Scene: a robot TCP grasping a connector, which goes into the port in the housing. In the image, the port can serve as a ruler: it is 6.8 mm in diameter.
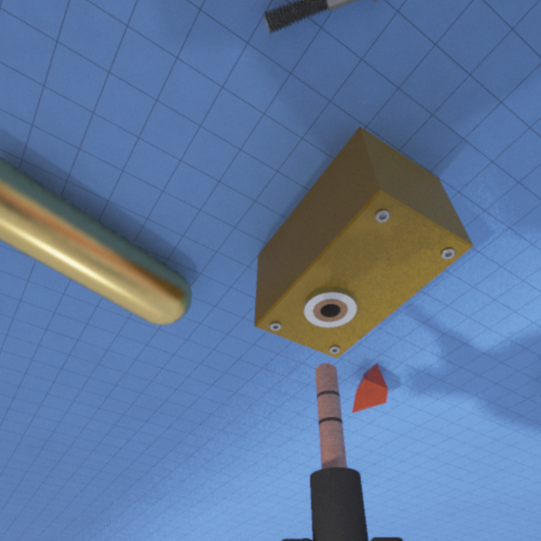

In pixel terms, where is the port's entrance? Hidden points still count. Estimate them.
(330, 310)

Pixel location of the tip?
(325, 367)

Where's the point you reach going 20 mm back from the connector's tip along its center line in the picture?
(331, 435)

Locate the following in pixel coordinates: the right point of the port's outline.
(340, 309)

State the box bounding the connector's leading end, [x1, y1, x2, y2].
[318, 363, 333, 371]

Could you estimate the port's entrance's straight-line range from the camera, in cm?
14.2 cm

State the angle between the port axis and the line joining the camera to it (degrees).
49.1

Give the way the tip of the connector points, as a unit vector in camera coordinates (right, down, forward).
[-0.01, -0.72, 0.70]

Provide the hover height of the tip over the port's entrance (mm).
21.3

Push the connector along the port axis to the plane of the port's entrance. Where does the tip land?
(320, 311)

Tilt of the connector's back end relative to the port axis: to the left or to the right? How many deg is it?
0.5° left

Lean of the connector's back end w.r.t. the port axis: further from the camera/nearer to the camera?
further
